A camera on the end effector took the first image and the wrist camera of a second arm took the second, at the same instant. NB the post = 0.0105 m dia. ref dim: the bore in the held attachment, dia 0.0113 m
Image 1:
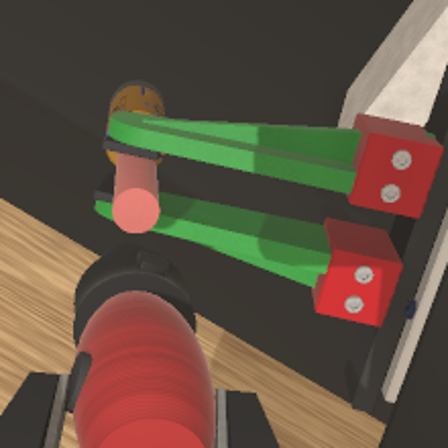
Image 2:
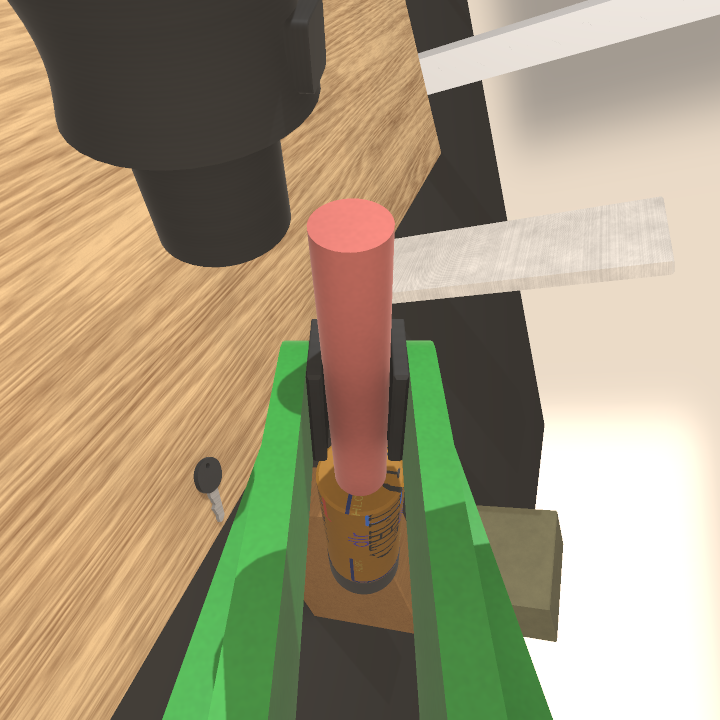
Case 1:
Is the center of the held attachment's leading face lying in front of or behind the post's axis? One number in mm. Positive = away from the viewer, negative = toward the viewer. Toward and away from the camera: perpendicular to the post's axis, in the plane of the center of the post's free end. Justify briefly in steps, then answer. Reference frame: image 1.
Image 1: leading end at (128, 273), post at (135, 211)
Image 2: leading end at (225, 222), post at (350, 224)
Let g be the gap along the axis, d the offset away from image 1's camera, and s the offset to the right in image 1
s ≈ -1.5 mm
In image 1 it looks 14.1 mm out along the axis: 0.32 g + 0.95 d + 0.01 s = 14.1
In image 2 it looks 0.7 mm out along the axis: 0.8 g - 0.08 d - 0.59 s = 0.7
Solving: g = 1.2 mm, d = 14.4 mm
=> 14.4
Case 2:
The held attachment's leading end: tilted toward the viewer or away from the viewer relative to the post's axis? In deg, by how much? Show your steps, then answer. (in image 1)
If it were straight, the held attachment would be seen about 23° from end-on
It's seen about 23° from end-on
Its back end leans 23 - 23 = 0°
=> 0°
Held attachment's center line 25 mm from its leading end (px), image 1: (133, 323)
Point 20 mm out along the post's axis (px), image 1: (135, 243)
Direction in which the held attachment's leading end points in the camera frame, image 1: [-0.02, -0.45, 0.89]
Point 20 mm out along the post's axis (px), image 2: (343, 41)
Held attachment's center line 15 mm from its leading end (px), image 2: (192, 96)
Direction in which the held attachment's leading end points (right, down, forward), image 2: [0.02, 0.59, 0.81]
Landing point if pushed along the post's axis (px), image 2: (227, 231)
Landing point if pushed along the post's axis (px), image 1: (128, 271)
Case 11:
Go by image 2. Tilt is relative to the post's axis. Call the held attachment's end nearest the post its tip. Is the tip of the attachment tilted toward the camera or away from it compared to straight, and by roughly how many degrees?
Away from the camera, 3°
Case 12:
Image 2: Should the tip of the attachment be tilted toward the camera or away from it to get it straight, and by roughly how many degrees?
Toward the camera, 3°
